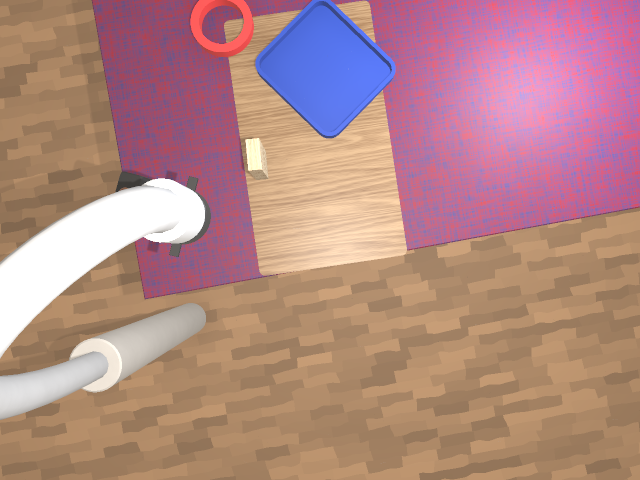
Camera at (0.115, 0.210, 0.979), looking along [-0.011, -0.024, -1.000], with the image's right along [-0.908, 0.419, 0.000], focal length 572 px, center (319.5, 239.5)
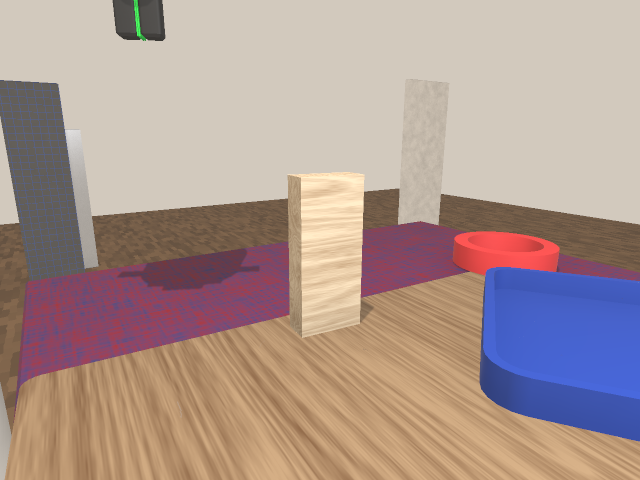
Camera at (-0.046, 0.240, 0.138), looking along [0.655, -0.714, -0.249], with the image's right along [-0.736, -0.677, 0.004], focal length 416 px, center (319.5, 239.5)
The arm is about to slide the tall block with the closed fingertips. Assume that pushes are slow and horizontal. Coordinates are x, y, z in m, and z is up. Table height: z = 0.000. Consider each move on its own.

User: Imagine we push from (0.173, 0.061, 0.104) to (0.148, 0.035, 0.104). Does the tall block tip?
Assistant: Yes

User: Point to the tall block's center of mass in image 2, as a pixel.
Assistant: (325, 253)

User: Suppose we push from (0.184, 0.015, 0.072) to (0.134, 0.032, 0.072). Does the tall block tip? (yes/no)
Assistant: yes
